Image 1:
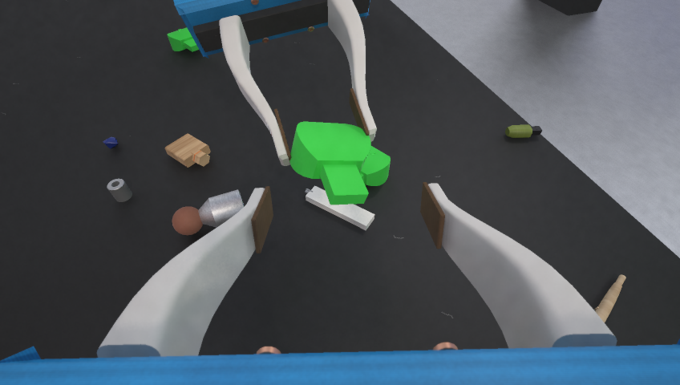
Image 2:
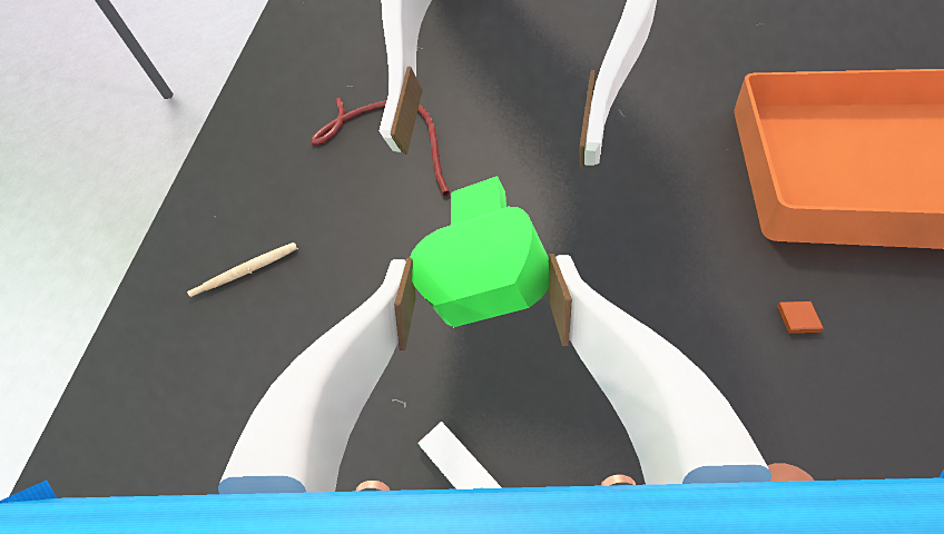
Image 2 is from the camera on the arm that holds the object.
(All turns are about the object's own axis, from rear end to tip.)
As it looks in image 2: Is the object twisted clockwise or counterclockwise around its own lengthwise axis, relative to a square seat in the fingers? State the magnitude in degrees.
Counterclockwise, 22 deg
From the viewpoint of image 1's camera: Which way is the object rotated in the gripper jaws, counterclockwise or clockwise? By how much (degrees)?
Clockwise, 22 deg
